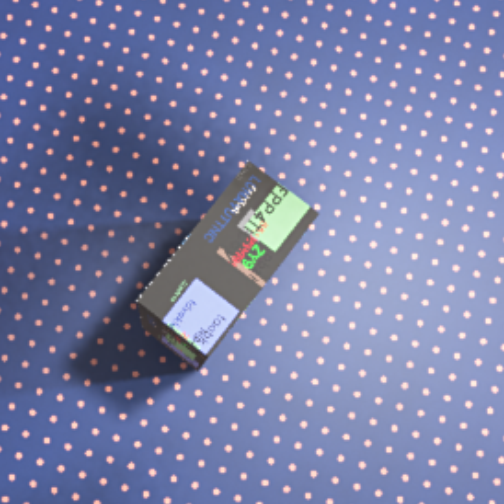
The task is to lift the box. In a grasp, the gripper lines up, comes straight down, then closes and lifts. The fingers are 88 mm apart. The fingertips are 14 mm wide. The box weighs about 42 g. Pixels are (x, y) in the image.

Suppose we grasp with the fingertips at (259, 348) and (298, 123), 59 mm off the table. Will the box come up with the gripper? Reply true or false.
false
